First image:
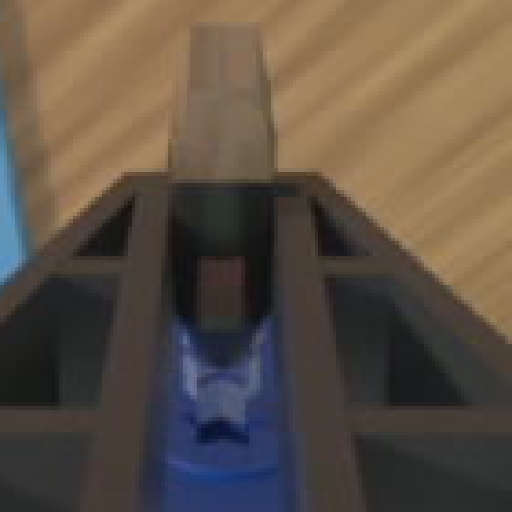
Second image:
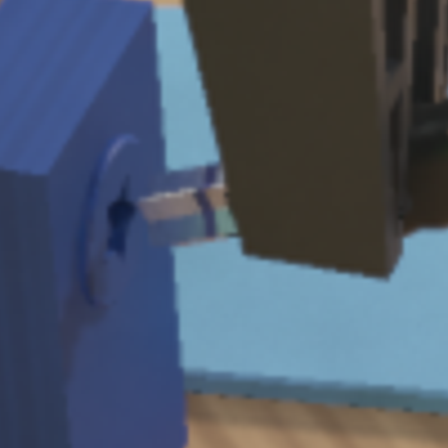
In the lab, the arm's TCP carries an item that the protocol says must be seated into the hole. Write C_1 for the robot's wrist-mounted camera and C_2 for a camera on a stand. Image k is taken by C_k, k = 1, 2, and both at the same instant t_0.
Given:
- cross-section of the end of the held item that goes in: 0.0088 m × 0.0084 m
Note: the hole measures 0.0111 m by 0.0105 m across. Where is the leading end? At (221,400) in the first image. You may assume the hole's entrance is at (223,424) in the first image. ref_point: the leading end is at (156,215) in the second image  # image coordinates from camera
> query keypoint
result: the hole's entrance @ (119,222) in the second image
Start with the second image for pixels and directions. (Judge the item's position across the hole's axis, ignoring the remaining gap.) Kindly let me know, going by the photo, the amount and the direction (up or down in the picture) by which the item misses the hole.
Up, 1 mm
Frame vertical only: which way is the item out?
Toward the top
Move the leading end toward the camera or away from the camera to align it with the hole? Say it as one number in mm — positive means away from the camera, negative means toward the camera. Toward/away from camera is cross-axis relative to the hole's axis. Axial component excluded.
1
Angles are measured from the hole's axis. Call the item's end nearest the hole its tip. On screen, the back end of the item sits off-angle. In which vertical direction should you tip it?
Down
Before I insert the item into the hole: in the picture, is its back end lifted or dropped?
Lifted
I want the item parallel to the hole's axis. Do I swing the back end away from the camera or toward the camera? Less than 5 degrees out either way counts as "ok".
away
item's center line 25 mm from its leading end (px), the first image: (222,253)
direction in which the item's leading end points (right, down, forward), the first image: [0.00, 0.68, 0.73]
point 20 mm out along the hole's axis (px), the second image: (286,249)
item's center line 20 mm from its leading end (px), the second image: (311,187)
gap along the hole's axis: 4 mm
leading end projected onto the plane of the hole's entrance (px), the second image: (120,209)
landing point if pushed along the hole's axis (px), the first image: (220,431)
